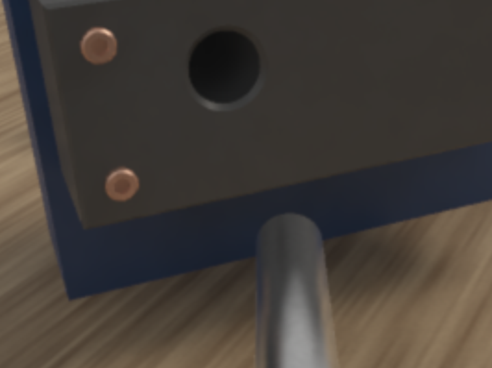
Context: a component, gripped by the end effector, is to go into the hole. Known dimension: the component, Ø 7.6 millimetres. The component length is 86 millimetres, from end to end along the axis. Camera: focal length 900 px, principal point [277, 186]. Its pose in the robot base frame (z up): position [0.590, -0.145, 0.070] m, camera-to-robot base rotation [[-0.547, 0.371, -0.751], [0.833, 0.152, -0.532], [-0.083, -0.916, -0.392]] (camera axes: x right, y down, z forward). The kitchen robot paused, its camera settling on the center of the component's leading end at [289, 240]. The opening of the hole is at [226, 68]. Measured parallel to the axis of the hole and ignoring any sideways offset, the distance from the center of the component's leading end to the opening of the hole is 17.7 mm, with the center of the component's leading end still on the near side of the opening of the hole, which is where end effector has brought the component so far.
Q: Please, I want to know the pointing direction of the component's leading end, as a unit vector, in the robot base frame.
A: [-0.83, -0.56, 0.01]

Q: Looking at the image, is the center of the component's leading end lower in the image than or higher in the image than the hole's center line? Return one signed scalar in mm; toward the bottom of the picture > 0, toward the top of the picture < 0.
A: 16.3

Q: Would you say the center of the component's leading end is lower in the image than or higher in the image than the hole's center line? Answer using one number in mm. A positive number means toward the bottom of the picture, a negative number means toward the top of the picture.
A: 16.3

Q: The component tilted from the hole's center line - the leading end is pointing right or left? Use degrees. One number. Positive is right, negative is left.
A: 19

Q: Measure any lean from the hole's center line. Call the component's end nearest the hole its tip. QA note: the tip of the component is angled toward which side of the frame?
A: Right

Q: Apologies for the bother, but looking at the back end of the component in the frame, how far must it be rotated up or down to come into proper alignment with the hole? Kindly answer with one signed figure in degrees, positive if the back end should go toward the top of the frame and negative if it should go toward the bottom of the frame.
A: +2°

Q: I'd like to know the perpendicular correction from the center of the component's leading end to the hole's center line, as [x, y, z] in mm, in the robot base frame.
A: [0.4, -0.3, 16.4]

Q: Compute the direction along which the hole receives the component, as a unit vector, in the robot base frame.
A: [-0.60, -0.80, 0.00]

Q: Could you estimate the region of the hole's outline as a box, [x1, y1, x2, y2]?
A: [189, 31, 262, 105]

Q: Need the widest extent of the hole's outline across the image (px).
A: 76 px

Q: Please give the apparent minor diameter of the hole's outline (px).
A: 70 px

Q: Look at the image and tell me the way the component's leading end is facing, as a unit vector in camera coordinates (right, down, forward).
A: [-0.01, -0.40, 0.92]

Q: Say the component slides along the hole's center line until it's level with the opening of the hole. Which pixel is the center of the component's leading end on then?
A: [243, 187]

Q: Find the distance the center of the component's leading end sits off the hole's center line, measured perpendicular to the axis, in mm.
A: 16.4 mm
